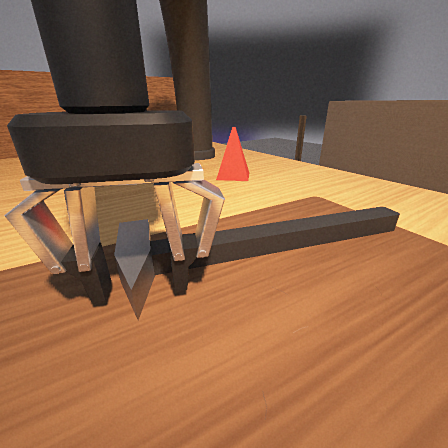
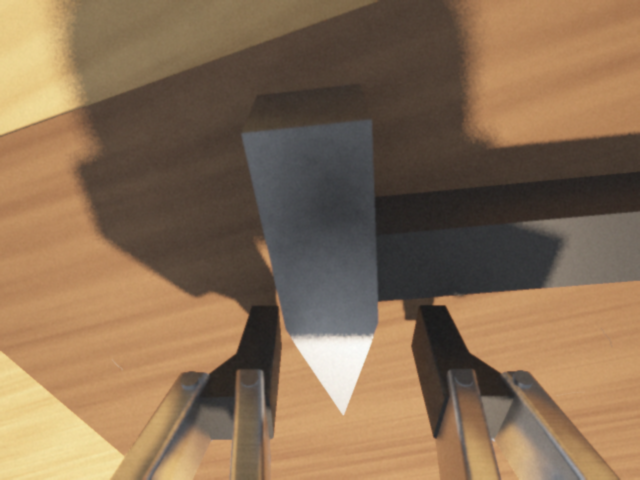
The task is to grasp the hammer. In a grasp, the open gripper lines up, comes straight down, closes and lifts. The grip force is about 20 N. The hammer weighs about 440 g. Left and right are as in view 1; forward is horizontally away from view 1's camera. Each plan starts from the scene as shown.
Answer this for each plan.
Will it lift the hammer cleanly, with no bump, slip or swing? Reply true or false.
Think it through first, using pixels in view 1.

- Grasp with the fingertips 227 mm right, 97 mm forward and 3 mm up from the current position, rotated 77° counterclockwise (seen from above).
Open fingertips: (401, 229) and (377, 211)
Their height above the table: 12 mm
Way in: clear.
The fingers overlap it by 7 mm from their tips.
Width at the pads: 26 mm
Once gripped, the pads press on it about 10° from head-on.
Weight: about 440 g
Center of mass: (160, 251), 232 mm horizontally from the middle of where it's gripped
That's more twist than the pads can resist.
Answer: false

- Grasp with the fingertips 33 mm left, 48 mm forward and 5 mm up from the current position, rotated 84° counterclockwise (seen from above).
Open fingertips: (126, 232) and (111, 259)
Their height above the table: 13 mm
Way in: a finger hits the hammer at (118, 251).
Answer: false

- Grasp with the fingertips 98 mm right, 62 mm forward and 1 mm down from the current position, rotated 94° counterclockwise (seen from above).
Open fingertips: (259, 230) and (279, 254)
Their height above the table: 7 mm
Way in: clear.
The fingers overlap it by 12 mm from their tips.
Width at the pads: 22 mm
Once gripped, the pads press on it head-on.
Weight: about 440 g
Center of mass: (160, 251), 96 mm horizontally from the middle of where it's gripped
That's more twist than the pads can resist.
Answer: false

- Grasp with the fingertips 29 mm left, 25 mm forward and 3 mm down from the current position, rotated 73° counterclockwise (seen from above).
Open fingertips: (100, 286) and (128, 253)
Their height above the table: 5 mm
Way in: a finger hits the hammer at (135, 233).
Answer: false
